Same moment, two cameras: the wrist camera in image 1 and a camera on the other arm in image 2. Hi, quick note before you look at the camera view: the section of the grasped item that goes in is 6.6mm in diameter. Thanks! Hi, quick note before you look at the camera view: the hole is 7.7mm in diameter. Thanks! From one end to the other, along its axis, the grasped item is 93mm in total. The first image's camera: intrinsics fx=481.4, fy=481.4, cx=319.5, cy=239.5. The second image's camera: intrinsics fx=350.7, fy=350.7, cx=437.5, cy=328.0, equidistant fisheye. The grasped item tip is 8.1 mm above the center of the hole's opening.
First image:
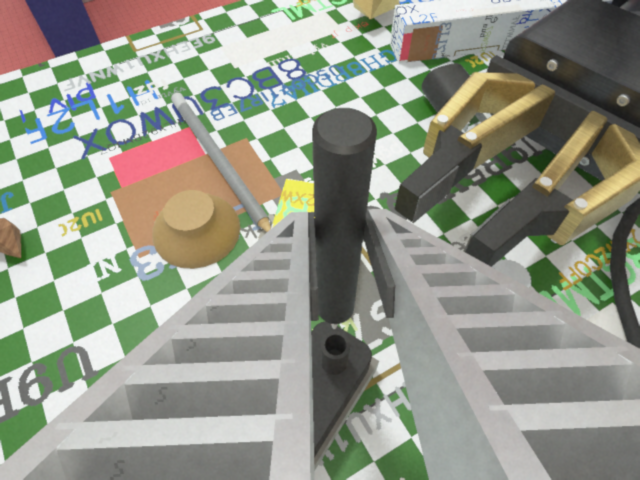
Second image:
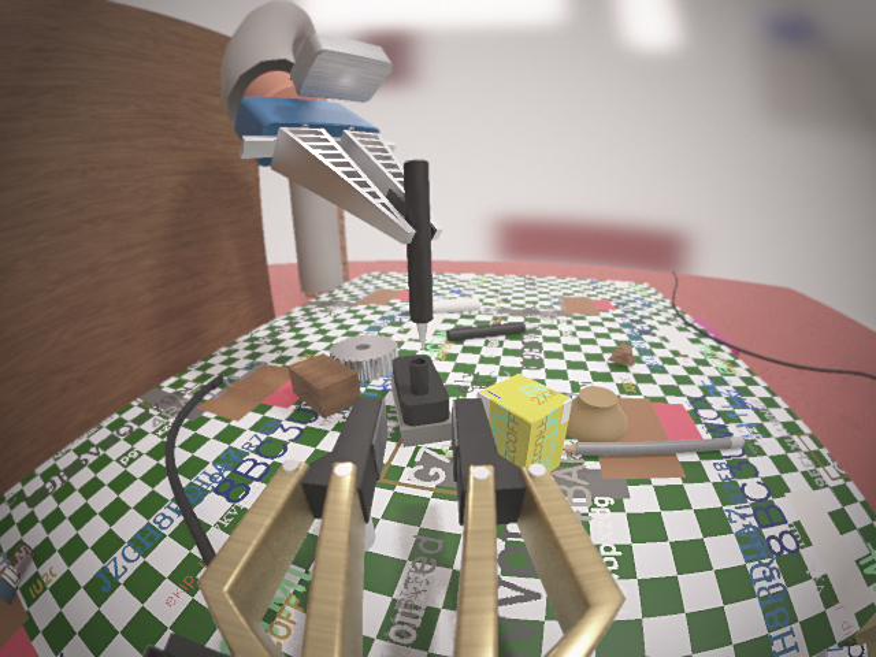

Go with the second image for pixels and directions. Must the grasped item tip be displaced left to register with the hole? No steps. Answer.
yes
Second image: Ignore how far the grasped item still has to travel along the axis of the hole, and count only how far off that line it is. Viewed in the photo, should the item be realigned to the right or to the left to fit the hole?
Left
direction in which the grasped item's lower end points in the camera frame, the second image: [0.03, 0.94, 0.34]
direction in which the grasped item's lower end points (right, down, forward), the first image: [0.01, 0.54, 0.84]
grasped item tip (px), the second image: (423, 349)
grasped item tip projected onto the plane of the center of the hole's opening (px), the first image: (333, 335)
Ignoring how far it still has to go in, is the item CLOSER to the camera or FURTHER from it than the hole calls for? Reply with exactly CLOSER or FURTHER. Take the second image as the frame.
CLOSER
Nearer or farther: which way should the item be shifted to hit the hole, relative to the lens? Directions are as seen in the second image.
Farther
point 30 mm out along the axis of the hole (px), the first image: (338, 309)
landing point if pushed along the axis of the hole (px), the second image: (423, 363)
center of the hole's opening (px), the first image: (335, 344)
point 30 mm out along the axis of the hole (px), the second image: (415, 307)
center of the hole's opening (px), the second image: (418, 361)
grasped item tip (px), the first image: (334, 327)
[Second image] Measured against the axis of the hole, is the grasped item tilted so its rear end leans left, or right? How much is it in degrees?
0 degrees
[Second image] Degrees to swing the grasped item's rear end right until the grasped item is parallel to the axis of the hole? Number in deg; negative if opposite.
0
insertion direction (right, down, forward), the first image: [0.00, 0.54, 0.84]
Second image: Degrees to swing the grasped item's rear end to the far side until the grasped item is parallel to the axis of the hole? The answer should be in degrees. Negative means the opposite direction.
0
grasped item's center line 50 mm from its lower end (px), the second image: (419, 251)
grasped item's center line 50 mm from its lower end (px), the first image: (338, 251)
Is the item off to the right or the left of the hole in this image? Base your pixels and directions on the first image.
The left
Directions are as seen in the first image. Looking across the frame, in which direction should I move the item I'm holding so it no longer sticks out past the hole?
To the right.
